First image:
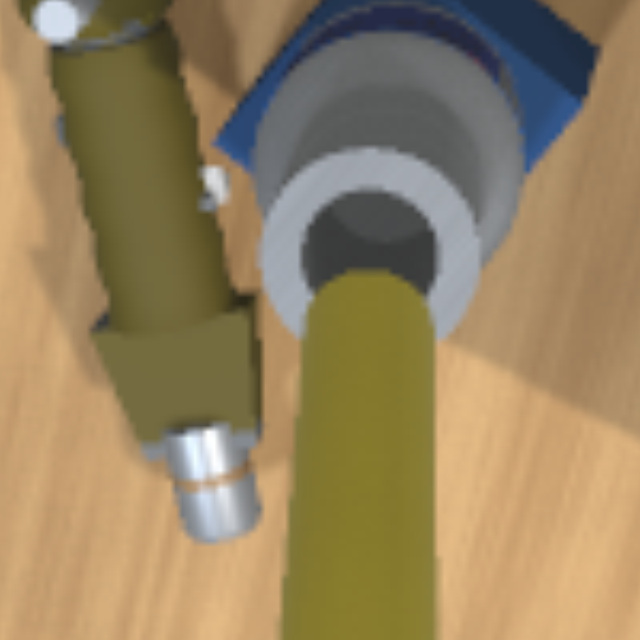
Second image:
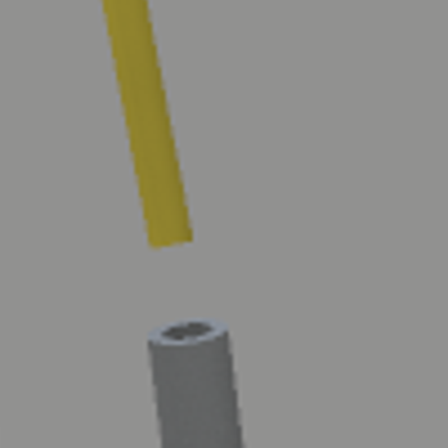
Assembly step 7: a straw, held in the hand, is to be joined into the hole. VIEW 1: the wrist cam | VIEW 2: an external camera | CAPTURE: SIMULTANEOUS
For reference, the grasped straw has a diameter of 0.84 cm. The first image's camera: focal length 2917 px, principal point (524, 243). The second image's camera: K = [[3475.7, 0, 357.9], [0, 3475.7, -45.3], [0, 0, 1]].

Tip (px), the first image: (368, 329)
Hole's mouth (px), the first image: (370, 257)
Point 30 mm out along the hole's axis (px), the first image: (349, 357)
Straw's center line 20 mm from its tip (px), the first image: (363, 481)
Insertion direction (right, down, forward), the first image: [-0.01, -0.20, 0.98]
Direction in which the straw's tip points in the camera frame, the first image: [-0.03, -0.41, 0.91]
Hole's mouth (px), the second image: (187, 331)
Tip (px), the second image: (171, 244)
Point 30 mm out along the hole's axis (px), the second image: (167, 178)
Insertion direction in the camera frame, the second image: [0.11, 0.97, 0.19]
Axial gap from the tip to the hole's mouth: 16.9 mm
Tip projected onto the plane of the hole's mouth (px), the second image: (183, 330)
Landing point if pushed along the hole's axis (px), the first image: (378, 275)

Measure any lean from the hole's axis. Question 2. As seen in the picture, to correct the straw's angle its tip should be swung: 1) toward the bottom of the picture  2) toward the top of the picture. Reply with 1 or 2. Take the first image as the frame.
1

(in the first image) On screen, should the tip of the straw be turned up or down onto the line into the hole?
down

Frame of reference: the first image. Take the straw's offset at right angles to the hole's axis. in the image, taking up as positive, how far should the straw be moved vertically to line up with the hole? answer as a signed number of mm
+1.3 mm

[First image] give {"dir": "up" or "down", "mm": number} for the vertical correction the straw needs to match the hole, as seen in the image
{"dir": "up", "mm": 1.3}

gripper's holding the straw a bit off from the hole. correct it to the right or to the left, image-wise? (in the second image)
to the right

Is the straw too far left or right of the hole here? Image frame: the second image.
left
